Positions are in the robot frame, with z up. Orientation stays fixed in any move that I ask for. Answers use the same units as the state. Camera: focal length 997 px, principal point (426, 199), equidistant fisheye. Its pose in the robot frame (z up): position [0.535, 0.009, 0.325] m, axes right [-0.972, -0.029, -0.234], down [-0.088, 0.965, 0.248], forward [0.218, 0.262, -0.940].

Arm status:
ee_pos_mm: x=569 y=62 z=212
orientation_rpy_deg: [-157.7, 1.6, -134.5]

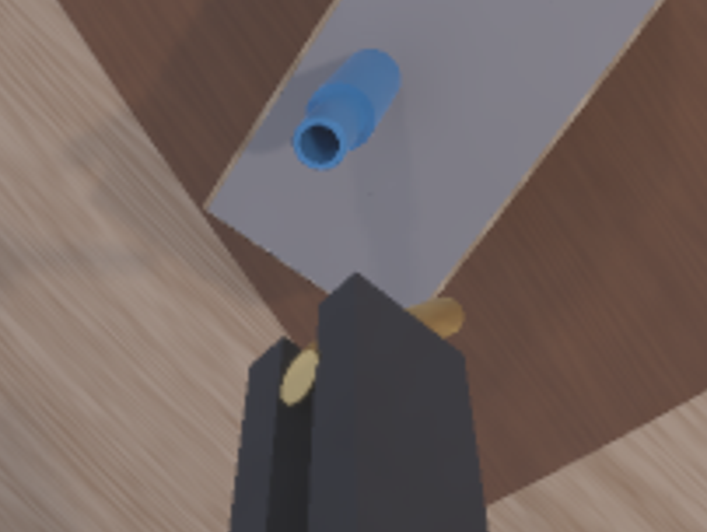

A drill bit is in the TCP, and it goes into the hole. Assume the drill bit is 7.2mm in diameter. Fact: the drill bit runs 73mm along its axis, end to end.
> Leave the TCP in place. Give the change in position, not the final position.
x=0 y=0 z=0
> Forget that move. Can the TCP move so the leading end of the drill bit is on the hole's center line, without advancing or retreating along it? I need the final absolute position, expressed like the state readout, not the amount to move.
x=593 y=33 z=217
